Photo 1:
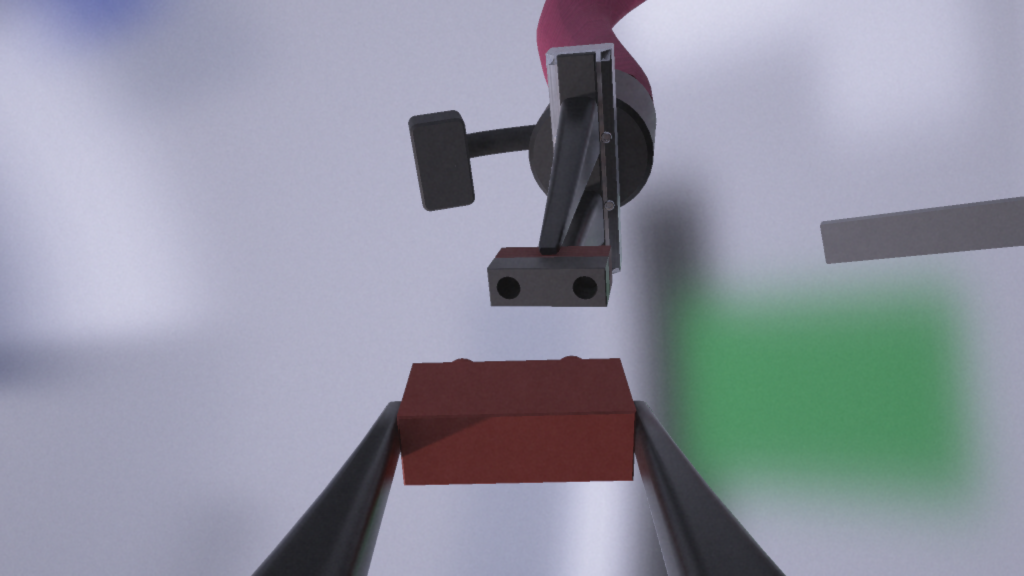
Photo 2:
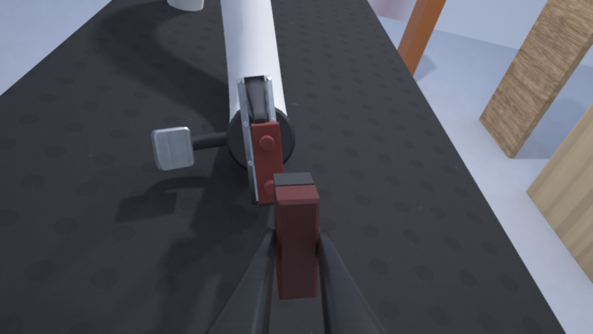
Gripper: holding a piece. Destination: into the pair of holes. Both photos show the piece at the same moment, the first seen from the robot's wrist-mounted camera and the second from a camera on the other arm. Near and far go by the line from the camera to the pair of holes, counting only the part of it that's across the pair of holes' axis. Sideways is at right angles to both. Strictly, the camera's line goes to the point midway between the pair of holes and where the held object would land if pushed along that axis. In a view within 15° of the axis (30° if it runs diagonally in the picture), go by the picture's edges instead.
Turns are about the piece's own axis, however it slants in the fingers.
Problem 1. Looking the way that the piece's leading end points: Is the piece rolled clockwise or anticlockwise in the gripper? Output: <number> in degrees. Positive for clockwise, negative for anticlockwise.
-1.4
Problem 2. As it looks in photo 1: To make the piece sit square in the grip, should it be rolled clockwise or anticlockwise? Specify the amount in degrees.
clockwise, 1.4°
